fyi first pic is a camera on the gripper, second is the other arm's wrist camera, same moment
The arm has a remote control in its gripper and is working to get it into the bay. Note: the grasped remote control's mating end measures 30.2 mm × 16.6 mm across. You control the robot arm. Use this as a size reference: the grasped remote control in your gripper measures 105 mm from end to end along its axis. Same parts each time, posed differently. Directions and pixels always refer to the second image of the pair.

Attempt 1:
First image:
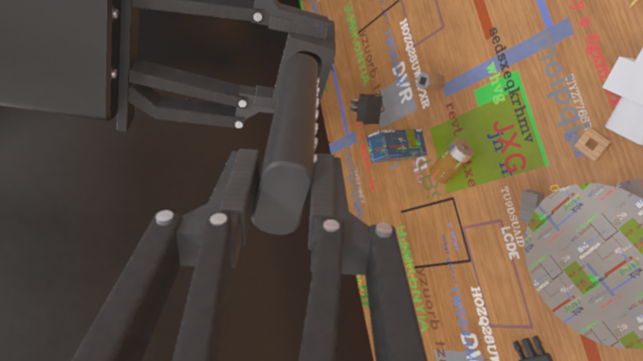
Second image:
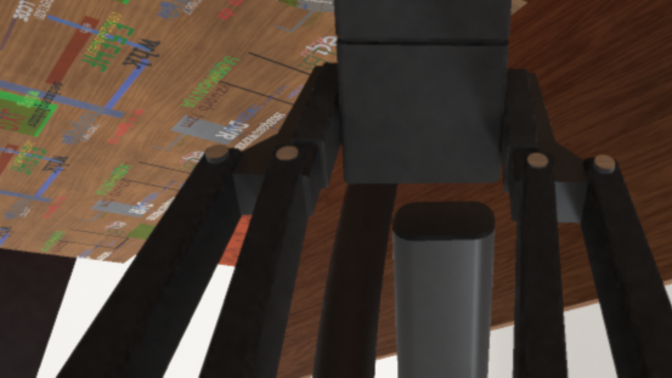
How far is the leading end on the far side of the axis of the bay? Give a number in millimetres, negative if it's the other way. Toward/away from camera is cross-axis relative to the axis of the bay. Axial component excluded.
-3.3

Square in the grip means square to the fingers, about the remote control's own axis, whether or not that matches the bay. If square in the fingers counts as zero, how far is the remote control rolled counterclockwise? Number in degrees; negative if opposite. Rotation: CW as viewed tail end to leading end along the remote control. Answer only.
-12

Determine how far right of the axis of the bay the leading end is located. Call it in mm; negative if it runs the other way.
6.2

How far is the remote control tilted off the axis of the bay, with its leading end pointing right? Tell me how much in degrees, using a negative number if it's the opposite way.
-1

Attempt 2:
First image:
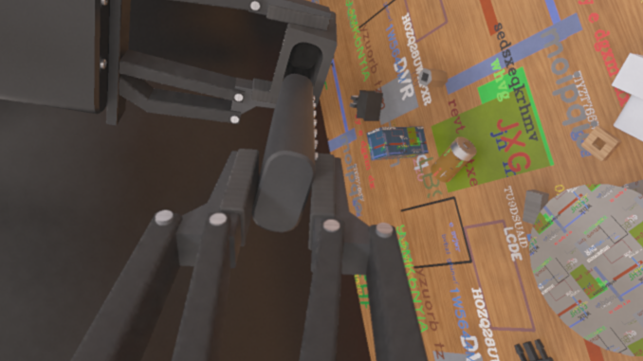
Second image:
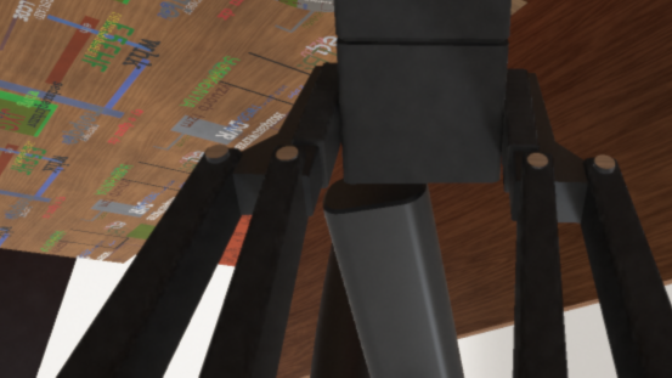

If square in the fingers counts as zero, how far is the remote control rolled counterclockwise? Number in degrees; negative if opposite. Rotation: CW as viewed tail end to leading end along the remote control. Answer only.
-14

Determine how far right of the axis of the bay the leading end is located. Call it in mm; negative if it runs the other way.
-14.2

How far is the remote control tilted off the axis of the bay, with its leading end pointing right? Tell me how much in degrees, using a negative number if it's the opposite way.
-9

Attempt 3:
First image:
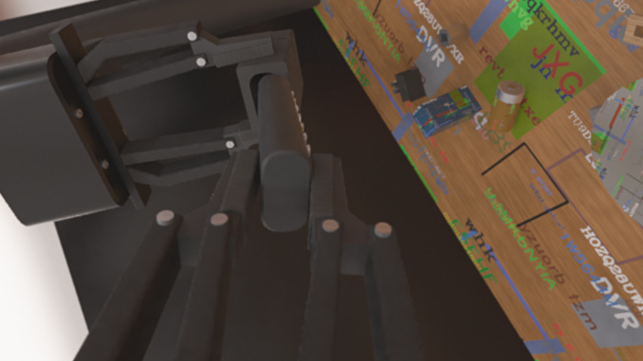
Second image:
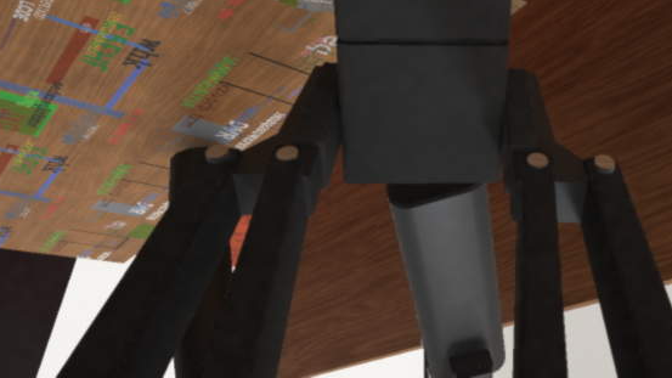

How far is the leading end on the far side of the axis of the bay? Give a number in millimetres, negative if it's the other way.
5.1

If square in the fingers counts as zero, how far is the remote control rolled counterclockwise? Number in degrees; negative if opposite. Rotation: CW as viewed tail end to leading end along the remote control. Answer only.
1

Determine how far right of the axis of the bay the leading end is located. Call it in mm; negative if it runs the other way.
3.5

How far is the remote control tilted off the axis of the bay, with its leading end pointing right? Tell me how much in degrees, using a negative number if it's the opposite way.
-8
